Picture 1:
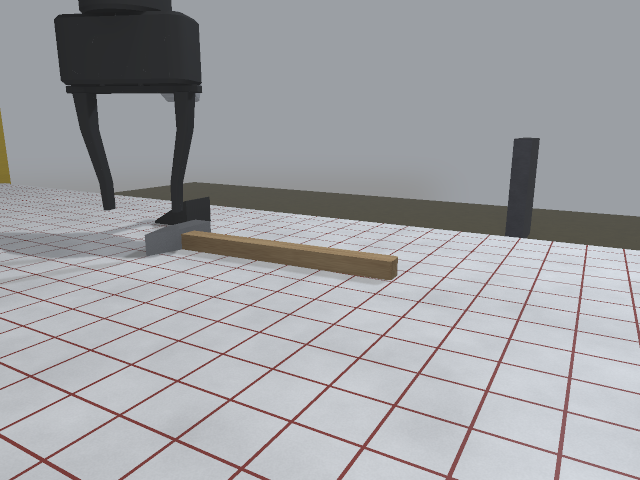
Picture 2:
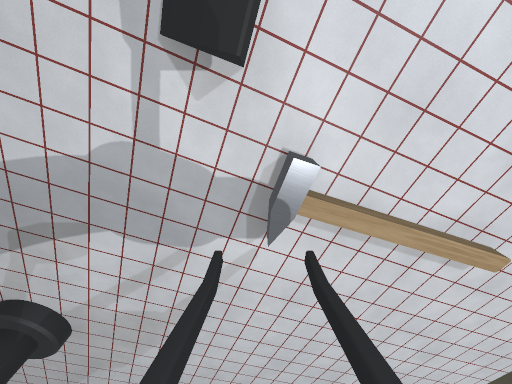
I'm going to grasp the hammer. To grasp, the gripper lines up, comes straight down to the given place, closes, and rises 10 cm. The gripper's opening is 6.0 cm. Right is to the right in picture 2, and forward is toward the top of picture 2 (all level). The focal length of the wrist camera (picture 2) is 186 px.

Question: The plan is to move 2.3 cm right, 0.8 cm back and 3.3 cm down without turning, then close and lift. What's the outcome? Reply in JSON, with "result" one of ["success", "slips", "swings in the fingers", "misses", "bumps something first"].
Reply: {"result": "success"}

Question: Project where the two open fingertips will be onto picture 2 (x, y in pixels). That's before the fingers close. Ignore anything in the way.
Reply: (255, 236) and (321, 236)

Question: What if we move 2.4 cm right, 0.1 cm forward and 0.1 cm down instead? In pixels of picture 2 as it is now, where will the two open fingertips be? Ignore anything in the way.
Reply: (256, 255) and (338, 255)

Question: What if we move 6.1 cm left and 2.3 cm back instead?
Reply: (147, 278) and (224, 279)

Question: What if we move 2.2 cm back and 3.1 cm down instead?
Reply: (229, 249) and (294, 250)

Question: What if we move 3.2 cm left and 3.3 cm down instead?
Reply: (192, 228) and (259, 229)

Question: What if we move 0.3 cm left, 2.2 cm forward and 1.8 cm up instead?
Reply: (209, 251) and (310, 251)

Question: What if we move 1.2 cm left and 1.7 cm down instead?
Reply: (210, 241) and (284, 241)

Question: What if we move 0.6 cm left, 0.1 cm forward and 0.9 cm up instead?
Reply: (211, 266) and (299, 266)
